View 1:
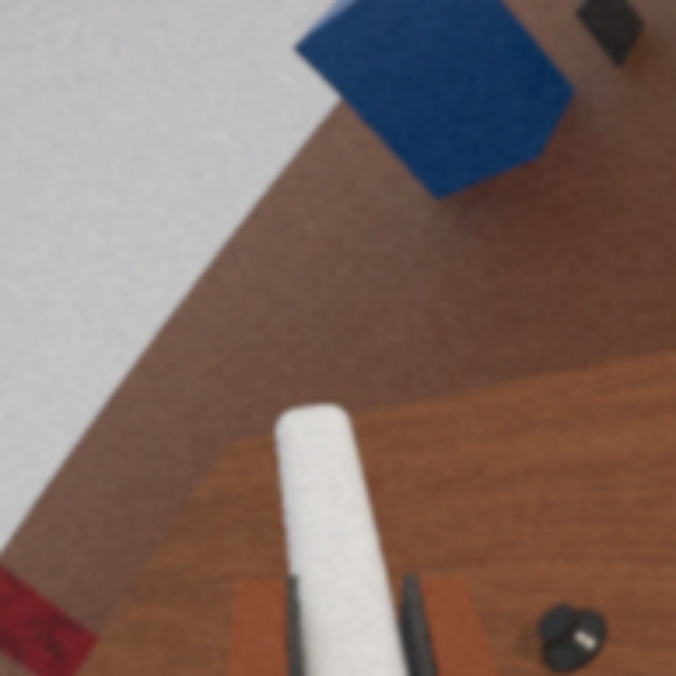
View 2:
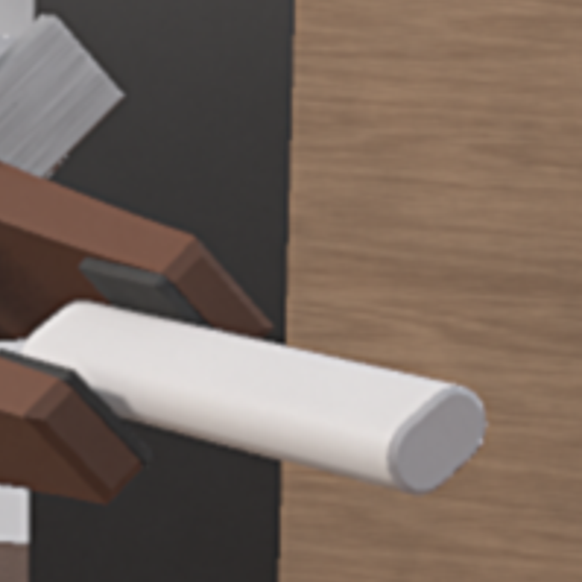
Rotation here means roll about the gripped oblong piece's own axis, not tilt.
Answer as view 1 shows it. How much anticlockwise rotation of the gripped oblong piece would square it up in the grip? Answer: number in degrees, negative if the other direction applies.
-7.8
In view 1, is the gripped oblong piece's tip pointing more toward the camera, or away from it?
away
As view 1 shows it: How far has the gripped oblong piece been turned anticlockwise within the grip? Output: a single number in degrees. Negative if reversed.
7.8
